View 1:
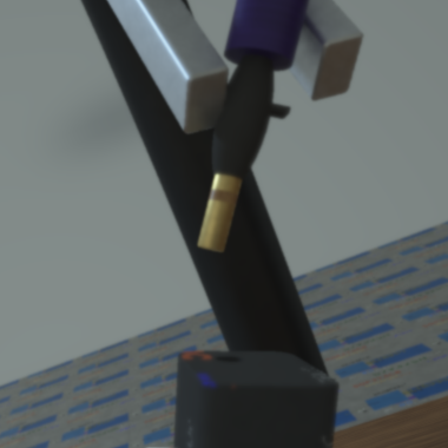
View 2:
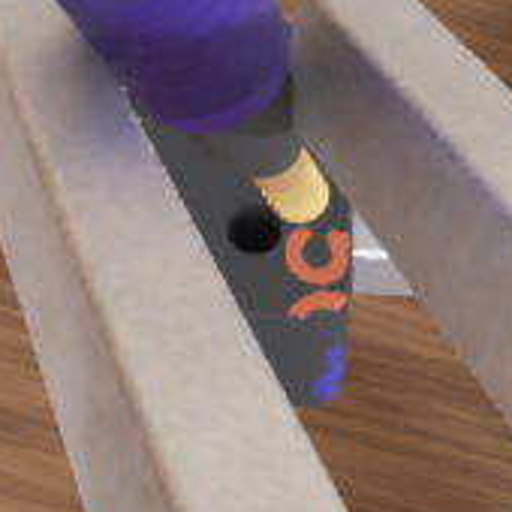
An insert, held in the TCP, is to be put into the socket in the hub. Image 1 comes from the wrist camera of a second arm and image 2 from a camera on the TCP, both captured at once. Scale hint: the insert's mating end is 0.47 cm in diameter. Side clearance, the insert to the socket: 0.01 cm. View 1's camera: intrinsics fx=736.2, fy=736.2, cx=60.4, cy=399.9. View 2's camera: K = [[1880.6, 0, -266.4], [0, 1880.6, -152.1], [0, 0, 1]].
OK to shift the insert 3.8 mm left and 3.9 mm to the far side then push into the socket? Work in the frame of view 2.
Not yet. Tilt the insert's back end 12° right and 4° to the far side, pivoting on its tip. Then make that move, and slide it straight in.
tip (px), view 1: (210, 249)
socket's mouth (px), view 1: (229, 359)
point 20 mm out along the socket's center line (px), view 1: (236, 244)
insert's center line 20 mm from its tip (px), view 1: (239, 133)
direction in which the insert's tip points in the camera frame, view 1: [-0.21, 0.96, 0.18]
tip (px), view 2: (299, 195)
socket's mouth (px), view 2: (253, 228)
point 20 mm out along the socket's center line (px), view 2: (252, 143)
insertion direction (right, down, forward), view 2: [0.24, 0.52, 0.82]
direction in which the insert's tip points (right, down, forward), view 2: [0.44, 0.45, 0.78]
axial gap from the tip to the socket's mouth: 19.0 mm
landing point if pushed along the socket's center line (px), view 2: (296, 272)
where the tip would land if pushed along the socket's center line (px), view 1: (204, 354)

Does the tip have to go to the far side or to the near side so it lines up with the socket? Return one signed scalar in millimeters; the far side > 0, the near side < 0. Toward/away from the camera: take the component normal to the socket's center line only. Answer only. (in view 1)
-3.1

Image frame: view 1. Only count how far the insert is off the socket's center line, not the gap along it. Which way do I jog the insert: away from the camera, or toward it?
toward

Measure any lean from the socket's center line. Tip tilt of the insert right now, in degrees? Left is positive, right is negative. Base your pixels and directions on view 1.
+11°

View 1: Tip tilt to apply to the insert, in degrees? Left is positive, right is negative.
-11°
